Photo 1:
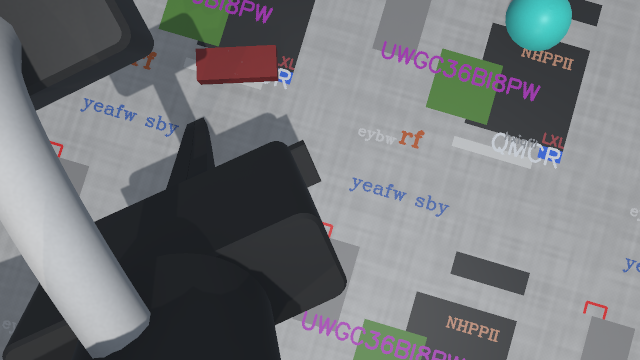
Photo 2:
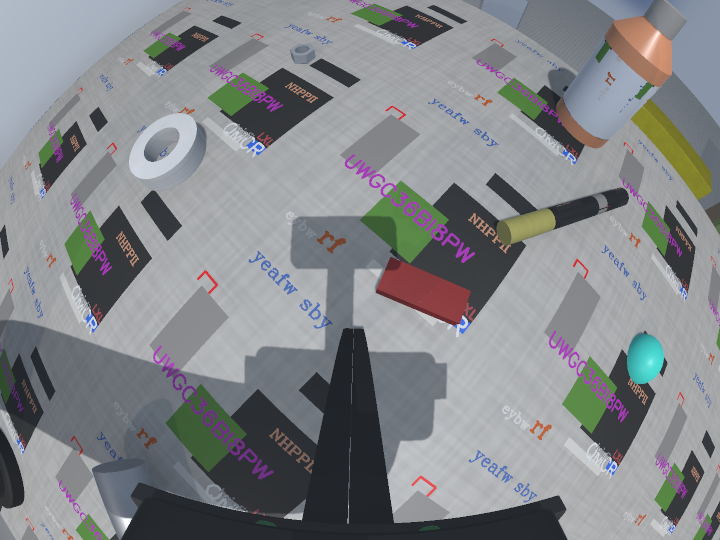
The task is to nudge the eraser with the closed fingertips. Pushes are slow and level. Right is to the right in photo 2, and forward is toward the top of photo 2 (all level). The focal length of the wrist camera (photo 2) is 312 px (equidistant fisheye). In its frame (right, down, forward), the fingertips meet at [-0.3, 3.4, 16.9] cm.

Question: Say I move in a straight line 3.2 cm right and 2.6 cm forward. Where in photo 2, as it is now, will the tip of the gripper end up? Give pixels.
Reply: [409, 285]

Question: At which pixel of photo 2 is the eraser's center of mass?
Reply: [423, 292]

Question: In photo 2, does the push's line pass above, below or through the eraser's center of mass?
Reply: Above it

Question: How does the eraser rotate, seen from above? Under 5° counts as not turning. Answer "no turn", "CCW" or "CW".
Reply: CW

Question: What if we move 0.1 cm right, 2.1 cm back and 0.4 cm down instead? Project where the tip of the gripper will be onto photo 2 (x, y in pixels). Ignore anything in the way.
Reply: [356, 369]

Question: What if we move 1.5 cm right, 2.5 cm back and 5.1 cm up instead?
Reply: [393, 387]
